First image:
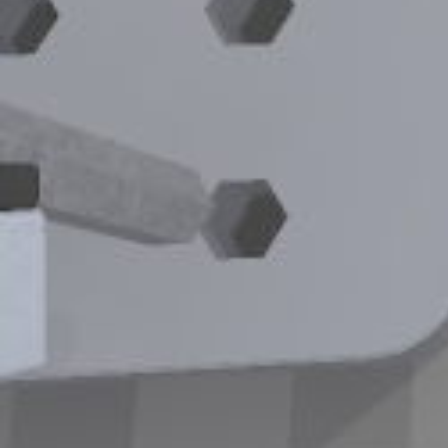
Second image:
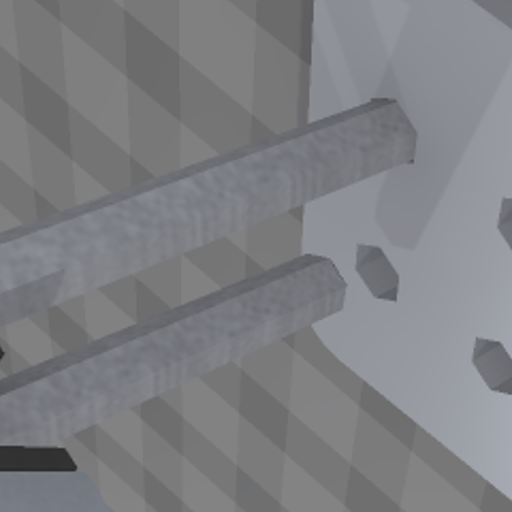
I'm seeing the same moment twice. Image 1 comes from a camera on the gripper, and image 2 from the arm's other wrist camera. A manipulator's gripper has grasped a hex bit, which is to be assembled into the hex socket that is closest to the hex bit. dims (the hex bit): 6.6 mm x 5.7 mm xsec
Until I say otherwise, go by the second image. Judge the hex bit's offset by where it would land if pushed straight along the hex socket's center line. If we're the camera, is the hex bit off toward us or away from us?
toward us
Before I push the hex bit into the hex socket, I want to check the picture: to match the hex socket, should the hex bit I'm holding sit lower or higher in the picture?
lower
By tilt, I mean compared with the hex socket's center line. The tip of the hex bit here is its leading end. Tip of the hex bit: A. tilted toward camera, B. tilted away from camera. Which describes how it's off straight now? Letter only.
B
